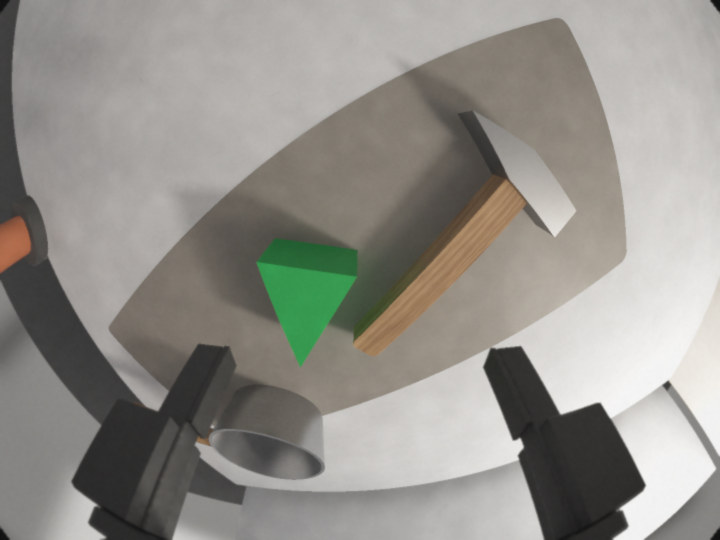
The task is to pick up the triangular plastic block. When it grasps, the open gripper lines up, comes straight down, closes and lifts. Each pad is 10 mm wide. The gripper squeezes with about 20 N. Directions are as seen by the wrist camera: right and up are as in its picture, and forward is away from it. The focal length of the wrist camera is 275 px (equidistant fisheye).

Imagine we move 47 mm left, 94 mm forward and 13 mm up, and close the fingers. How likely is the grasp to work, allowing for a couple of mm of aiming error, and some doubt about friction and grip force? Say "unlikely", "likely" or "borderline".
likely

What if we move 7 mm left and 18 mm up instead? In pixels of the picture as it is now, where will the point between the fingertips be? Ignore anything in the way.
[339, 310]

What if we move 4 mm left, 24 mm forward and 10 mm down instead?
[350, 365]

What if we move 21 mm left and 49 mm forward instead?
[318, 330]

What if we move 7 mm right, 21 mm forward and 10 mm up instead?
[377, 321]

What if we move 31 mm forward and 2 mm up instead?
[359, 335]

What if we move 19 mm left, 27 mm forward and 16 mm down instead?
[316, 376]

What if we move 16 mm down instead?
[359, 404]

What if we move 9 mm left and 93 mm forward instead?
[346, 316]
